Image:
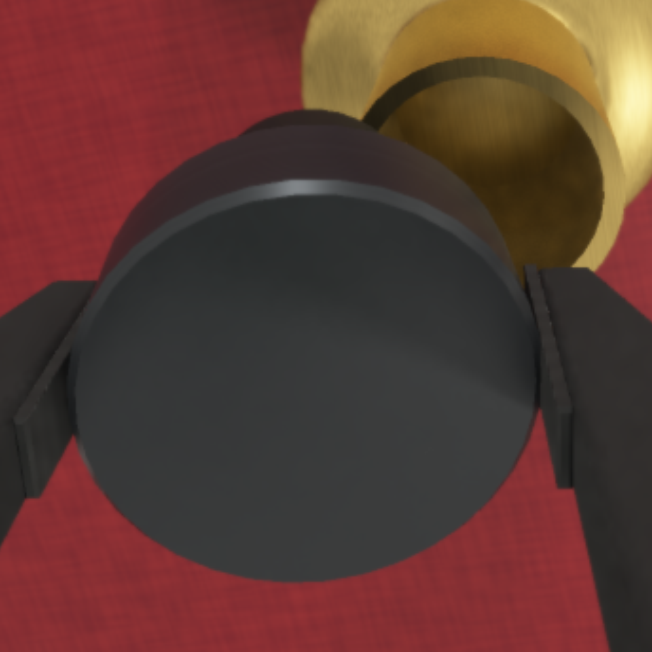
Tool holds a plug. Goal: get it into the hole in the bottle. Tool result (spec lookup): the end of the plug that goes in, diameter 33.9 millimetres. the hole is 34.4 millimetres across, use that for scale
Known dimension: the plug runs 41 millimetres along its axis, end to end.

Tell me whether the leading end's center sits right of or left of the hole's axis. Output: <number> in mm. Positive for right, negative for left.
-23.3
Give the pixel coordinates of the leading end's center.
(309, 203)
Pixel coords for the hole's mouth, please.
(481, 191)
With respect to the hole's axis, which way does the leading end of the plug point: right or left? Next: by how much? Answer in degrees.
Left, 12°
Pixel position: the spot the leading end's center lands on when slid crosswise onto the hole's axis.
(481, 204)
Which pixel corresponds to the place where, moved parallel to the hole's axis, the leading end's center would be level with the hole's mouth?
(315, 191)
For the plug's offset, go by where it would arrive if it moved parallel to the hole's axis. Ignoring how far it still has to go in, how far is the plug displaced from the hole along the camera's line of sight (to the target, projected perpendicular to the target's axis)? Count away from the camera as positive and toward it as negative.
+6.7 mm
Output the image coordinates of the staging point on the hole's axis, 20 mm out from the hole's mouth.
(479, 260)
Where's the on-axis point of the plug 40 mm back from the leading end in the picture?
(310, 395)
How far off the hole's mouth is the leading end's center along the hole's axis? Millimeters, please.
4.3 mm
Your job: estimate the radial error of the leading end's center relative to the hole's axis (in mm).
24.3 mm
